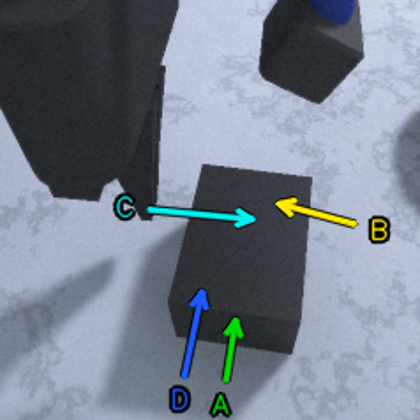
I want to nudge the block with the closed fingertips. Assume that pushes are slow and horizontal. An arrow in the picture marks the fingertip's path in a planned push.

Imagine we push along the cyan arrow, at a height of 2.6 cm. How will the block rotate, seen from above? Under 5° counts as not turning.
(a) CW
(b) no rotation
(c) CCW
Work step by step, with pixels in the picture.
The push goes from [149, 209] to [251, 219].
In the picture, it goes mostly right.
The center of mass is at [245, 255]. Projected to the push's height, it's at [245, 248].
The push's line passes above the center of mass.
Pushing right, above the center of mass, turns it clockwise.
Answer: a
